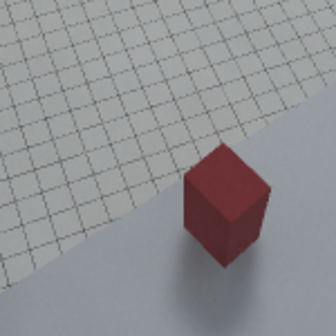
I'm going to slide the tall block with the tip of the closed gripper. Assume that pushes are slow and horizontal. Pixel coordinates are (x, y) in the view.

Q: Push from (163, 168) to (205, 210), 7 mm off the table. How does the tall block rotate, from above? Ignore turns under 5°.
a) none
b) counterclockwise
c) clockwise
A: a
